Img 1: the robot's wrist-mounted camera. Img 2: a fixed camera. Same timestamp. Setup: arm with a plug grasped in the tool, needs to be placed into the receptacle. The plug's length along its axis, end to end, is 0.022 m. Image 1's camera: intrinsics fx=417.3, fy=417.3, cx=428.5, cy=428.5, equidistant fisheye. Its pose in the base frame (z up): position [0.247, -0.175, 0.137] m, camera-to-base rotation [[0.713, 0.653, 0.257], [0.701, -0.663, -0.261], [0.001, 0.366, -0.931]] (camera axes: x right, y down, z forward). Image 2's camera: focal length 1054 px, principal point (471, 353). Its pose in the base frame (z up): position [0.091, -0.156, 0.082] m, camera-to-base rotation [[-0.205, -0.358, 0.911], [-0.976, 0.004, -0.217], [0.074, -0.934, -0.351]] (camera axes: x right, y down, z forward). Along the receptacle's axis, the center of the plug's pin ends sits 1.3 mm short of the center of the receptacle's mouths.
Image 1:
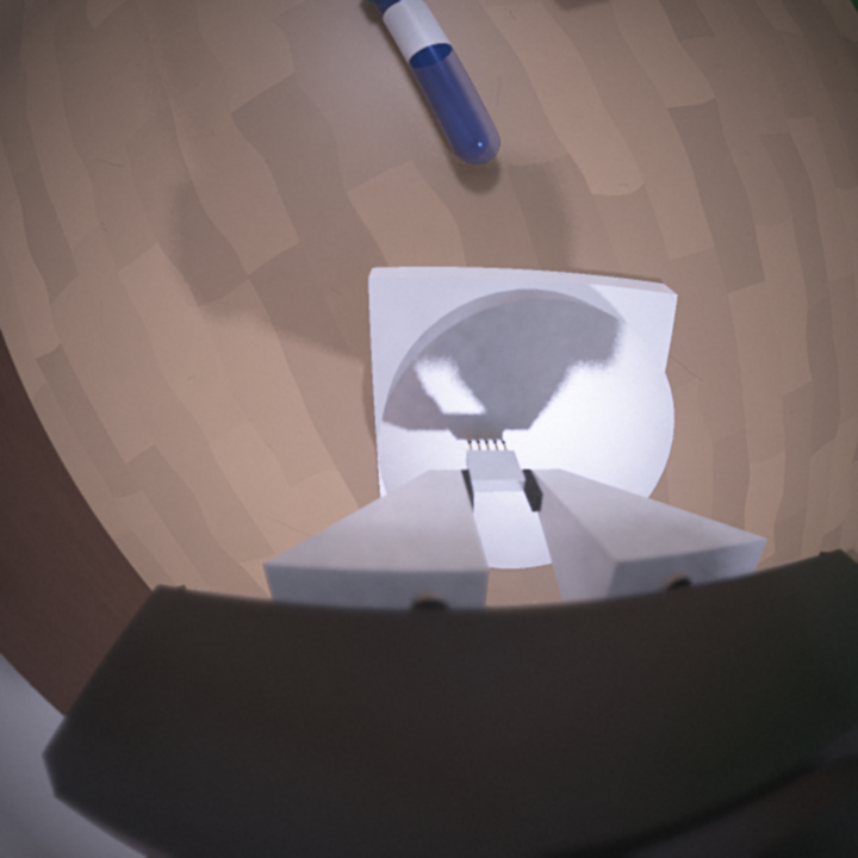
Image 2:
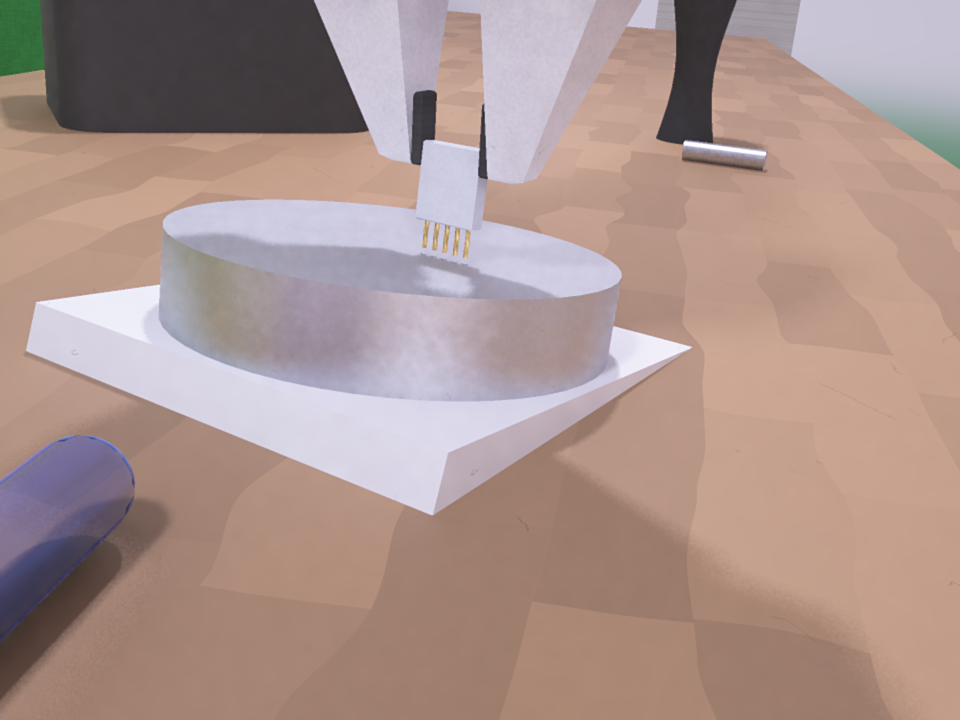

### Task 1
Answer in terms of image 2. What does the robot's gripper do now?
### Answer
It's lined up and straight, so push it straight in.
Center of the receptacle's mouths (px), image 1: (486, 442)
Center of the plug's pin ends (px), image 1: (487, 444)
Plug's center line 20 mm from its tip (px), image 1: (497, 483)
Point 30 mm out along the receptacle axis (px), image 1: (501, 504)
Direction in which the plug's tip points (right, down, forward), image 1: [0.00, -0.45, 0.89]
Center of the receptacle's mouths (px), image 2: (443, 258)
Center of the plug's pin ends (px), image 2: (444, 252)
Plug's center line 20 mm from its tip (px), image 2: (456, 153)
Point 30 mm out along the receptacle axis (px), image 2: (461, 108)
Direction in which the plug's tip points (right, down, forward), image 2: [-0.12, 0.95, 0.27]
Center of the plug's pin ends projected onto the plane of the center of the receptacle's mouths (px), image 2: (443, 259)
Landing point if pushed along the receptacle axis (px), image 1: (486, 442)
